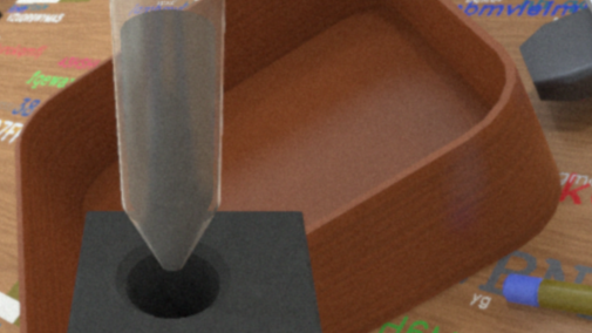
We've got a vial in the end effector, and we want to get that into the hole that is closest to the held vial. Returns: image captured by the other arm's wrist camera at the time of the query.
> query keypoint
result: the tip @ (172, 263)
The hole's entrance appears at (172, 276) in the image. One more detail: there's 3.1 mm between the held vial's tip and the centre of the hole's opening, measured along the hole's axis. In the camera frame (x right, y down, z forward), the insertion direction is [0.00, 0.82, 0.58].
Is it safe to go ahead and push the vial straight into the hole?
Yes. It's lined up and straight, so guide it straight in.

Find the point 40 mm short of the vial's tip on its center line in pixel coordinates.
(168, 55)

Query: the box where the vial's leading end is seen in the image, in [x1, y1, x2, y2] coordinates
[161, 255, 184, 271]

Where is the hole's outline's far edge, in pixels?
(172, 244)

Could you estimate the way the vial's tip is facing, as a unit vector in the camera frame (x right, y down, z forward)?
[0.00, 0.82, 0.58]

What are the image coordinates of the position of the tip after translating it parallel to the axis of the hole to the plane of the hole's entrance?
(172, 276)

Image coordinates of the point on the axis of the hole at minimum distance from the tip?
(172, 263)

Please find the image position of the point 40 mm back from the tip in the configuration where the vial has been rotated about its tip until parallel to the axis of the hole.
(168, 55)
